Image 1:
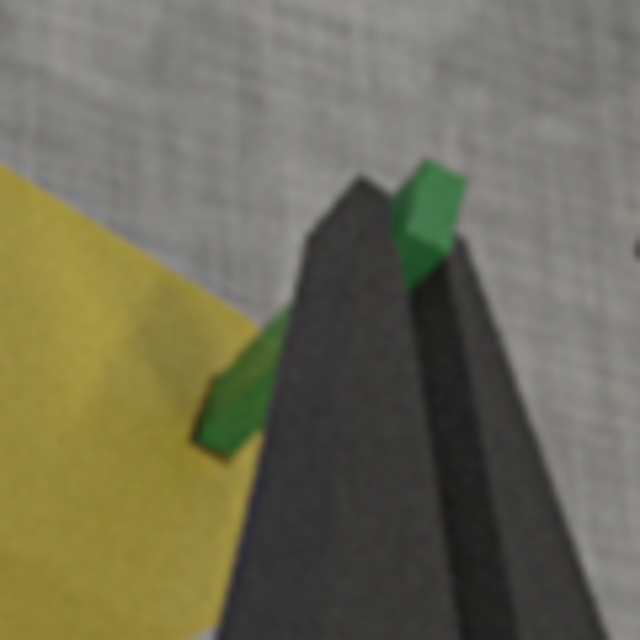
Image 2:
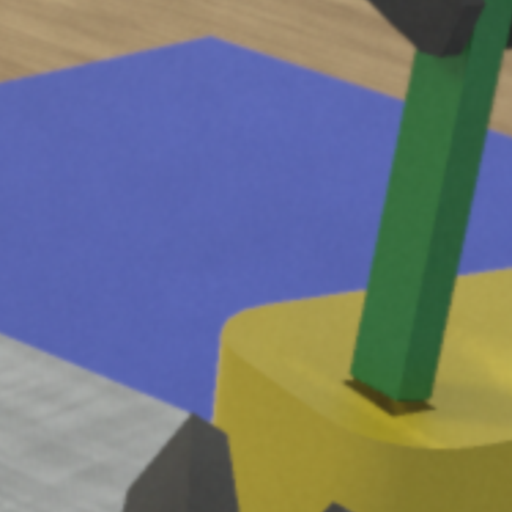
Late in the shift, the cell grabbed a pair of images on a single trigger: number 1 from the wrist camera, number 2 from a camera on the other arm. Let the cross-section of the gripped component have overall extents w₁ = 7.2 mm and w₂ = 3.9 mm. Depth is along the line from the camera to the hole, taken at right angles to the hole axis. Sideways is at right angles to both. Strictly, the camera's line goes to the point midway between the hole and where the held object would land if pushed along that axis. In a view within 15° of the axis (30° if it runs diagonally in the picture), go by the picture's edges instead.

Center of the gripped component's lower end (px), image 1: (224, 416)
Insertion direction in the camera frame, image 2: [-0.08, 0.93, 0.35]
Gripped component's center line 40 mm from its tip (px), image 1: (409, 232)
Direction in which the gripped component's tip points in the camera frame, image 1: [-0.39, 0.51, 0.77]
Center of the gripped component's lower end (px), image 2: (389, 388)
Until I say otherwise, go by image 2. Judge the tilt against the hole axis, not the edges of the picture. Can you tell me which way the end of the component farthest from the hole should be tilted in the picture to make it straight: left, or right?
Left
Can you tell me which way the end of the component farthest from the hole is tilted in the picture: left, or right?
Right
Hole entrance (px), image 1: (221, 419)
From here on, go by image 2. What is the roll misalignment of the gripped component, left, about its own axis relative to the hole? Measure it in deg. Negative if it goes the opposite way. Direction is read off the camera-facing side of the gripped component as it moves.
-1
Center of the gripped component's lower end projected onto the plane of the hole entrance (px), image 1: (220, 419)
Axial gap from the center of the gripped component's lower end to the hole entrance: 1 mm
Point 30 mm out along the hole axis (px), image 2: (428, 74)
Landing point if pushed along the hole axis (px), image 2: (388, 395)
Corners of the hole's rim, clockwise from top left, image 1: (211, 371), (253, 396), (230, 468), (187, 442)
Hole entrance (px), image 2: (388, 395)
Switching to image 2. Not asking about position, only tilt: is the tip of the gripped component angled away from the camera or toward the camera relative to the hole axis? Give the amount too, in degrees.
Toward, 8°
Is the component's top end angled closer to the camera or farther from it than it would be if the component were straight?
It's angled farther from the camera.
